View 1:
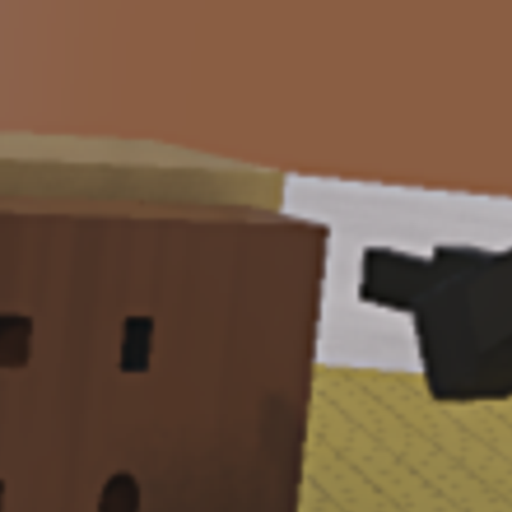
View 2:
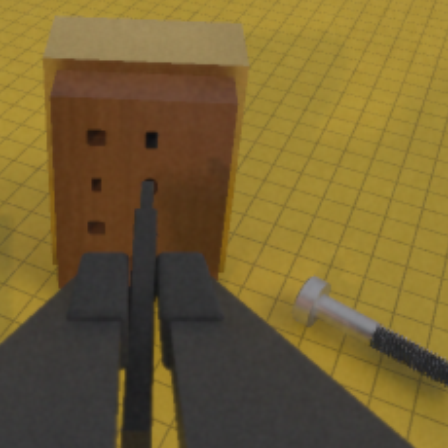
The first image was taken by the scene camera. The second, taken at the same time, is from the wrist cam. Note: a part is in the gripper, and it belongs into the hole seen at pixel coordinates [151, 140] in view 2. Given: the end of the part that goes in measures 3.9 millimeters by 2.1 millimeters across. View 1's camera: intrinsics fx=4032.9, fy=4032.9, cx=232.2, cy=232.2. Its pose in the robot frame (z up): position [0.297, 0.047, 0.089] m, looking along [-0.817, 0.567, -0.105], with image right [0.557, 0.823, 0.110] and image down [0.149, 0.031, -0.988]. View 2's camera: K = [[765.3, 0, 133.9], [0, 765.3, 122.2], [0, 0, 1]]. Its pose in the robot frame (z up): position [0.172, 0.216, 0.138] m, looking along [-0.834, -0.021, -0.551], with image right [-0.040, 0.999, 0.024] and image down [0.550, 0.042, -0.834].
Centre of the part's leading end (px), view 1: [372, 273]
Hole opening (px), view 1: [136, 344]
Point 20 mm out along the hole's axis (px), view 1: [284, 391]
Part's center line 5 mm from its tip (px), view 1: [414, 285]
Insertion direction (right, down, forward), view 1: [-0.56, -0.15, 0.82]
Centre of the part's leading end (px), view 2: [147, 190]
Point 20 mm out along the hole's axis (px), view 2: [149, 201]
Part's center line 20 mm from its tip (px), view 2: [143, 274]
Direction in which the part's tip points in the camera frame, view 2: [0.04, -0.55, 0.83]
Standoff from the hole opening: 30 mm
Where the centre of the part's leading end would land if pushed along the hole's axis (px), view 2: [151, 98]
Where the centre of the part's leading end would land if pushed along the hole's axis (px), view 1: [145, 213]
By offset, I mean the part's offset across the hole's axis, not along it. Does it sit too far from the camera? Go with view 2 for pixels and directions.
No.
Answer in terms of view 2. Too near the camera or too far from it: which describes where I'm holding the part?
Too near the camera.
